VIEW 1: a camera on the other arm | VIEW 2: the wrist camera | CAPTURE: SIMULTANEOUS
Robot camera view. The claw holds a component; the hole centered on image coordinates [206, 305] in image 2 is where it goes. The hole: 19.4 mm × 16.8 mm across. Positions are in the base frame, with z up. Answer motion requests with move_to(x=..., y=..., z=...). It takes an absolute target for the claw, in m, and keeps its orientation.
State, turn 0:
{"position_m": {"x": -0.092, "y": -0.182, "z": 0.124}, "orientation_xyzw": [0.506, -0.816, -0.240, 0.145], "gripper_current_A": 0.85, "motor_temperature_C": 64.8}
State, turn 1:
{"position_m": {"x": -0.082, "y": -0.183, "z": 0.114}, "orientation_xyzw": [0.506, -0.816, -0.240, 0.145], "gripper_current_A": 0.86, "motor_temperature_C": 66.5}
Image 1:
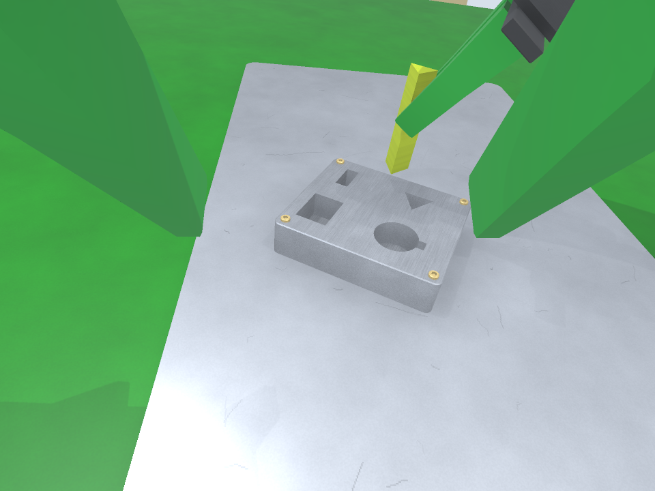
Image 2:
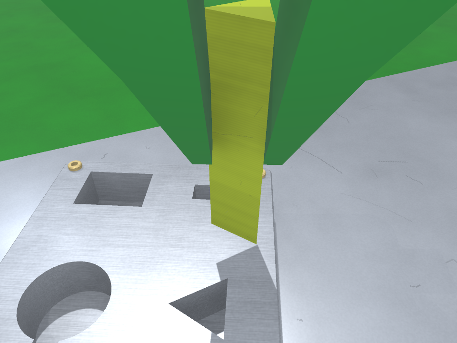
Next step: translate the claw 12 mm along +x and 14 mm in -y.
move_to(x=-0.070, y=-0.197, z=0.114)
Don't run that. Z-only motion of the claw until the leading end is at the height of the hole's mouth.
move_to(x=-0.082, y=-0.183, z=0.101)
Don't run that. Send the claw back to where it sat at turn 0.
move_to(x=-0.092, y=-0.182, z=0.124)
